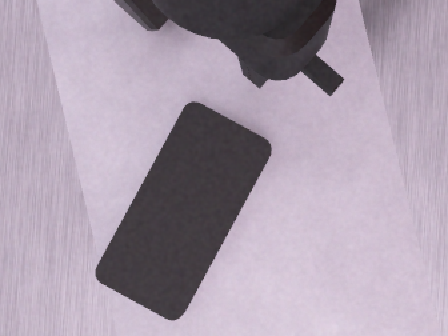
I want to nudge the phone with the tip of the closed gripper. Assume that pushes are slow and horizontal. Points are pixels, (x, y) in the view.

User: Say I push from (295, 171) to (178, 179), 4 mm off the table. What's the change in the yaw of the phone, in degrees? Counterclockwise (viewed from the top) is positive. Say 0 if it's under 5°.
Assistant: 35
